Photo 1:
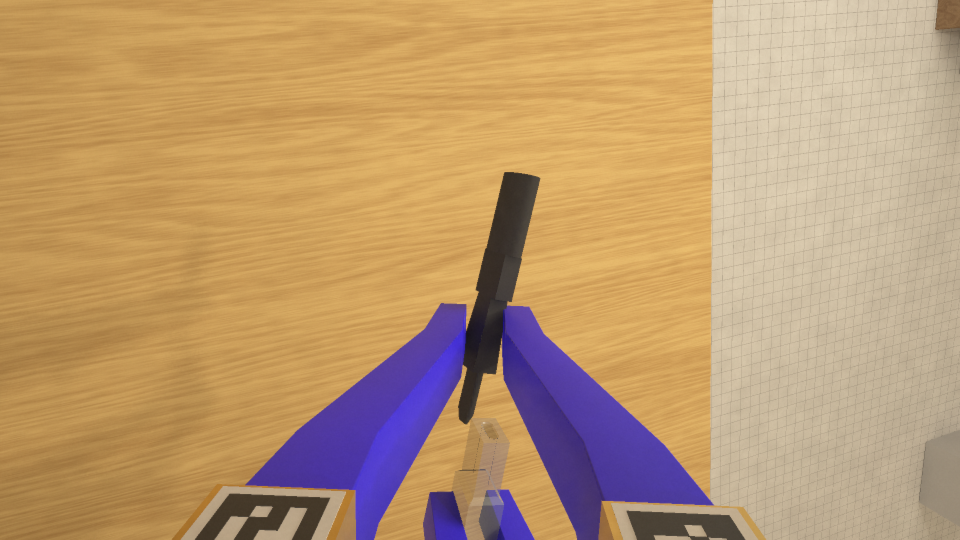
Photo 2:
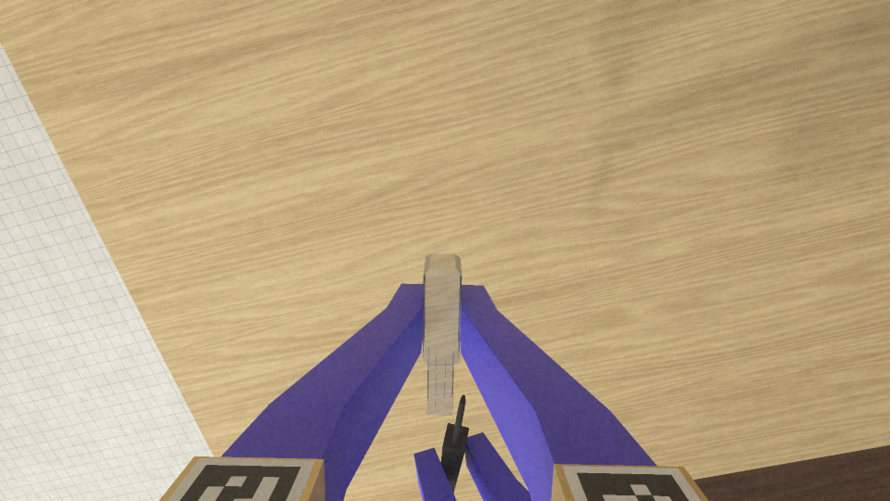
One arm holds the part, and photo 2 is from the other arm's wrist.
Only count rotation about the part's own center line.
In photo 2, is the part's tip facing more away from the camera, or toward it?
toward
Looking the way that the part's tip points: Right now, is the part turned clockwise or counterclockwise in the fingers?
counterclockwise
